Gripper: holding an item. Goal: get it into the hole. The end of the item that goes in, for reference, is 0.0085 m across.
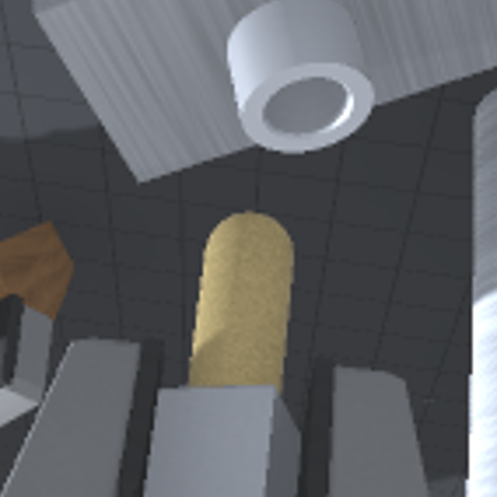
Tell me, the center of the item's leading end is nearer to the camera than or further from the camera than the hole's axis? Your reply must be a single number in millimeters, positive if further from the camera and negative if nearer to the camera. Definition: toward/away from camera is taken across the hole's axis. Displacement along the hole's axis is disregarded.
-5.2
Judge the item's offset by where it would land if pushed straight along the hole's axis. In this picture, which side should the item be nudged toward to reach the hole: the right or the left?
It should be nudged toward the right.
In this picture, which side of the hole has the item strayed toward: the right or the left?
It has strayed toward the left.
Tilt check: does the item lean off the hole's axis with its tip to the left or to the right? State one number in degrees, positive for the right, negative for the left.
+15
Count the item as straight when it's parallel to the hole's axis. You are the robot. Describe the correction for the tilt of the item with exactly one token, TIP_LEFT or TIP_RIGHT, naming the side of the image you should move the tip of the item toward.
TIP_LEFT
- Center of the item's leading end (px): [253, 220]
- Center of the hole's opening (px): [307, 108]
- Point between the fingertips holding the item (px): [234, 391]
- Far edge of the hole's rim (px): [312, 134]
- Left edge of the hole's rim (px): [266, 118]
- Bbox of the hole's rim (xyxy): [266, 79, 349, 136]
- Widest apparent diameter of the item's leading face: 40 px
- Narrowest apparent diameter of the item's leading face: 22 px
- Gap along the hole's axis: 16.3 mm
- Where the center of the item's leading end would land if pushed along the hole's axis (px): [227, 95]
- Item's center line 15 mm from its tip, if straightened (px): [281, 349]
